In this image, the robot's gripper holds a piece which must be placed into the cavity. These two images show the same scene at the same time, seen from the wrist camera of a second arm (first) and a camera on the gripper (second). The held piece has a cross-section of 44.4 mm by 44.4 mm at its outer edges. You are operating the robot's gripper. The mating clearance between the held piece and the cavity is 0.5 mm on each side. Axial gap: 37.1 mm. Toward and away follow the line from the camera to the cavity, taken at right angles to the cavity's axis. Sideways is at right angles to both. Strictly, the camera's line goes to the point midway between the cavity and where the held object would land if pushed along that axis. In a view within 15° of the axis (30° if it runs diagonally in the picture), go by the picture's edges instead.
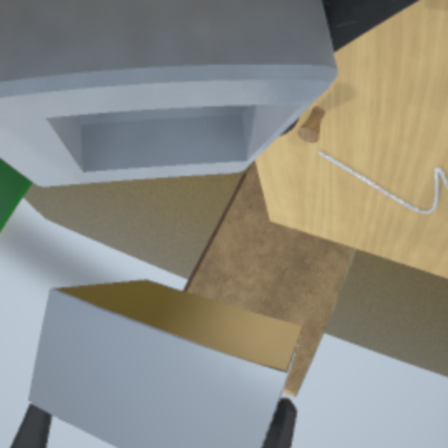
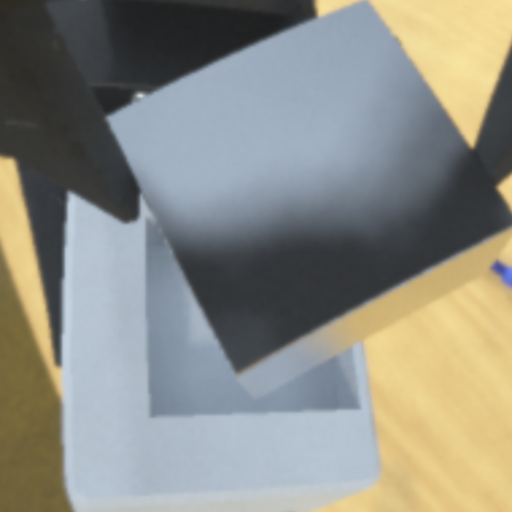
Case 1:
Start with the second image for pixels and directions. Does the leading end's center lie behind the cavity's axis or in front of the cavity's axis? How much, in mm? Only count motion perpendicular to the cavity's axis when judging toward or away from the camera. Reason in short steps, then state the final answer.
The second image: leading end at (309, 224), cavity at (250, 311)
The first image: leading end at (196, 312), cavity at (170, 143)
Let g be the gap along the axis, d the offset away from the second image's camera, and s the offset to the right in the second image
s ≈ 1.6 mm
In the second image it looks 17.8 mm out along the axis: 0.43 g + 0.9 d - 0.01 s = 17.8
In the first image it looks 35.5 mm out along the axis: 0.96 g - 0.22 d + 0.16 s = 35.5
Solving: g = 37.2 mm, d = 2.0 mm
Answer: 2.0 mm behind

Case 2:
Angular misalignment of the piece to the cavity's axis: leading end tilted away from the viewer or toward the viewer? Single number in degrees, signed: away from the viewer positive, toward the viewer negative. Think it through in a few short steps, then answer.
Leading end at (309, 224)
20 mm back along its center line: (306, 175)
If it were straight, that would be at (348, 161)
The difference has a component of 28.8 px toward the viewer
At about 5.32 px/mm, that's 28.8 / 5.32 = 5.4 mm
Its tail end leans asin(5.4 / 20) = 16° that way, so its leading end points away from the viewer
Answer: 16

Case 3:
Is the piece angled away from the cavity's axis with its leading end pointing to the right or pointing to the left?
Right

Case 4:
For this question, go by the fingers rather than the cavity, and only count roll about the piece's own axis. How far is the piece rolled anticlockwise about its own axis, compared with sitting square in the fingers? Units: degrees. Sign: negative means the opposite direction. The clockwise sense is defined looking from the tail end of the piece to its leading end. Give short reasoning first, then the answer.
Across its leading end, its midline runs from (194, 286) to (420, 170)
Square in the fingers, that would run from (182, 237) to (437, 215)
So it's rolled about 24° anticlockwise
Answer: 24

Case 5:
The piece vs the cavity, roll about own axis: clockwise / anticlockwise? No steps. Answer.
Anticlockwise

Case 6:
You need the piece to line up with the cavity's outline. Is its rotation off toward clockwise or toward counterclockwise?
It's off toward counterclockwise.
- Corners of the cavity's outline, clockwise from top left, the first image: (45, 118), (302, 104), (247, 161), (82, 172)
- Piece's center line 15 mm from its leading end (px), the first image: (178, 376)
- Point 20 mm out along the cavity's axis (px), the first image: (177, 233)
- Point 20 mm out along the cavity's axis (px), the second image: (272, 271)
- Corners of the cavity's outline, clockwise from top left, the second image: (145, 216), (337, 224), (360, 409), (150, 417)
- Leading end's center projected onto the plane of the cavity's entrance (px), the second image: (261, 307)
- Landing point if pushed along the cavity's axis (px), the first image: (181, 141)

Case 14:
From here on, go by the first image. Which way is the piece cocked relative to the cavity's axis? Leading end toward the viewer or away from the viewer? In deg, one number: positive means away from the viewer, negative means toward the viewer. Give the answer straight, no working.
-5

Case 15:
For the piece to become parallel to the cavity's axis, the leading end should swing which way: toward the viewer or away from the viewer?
Away
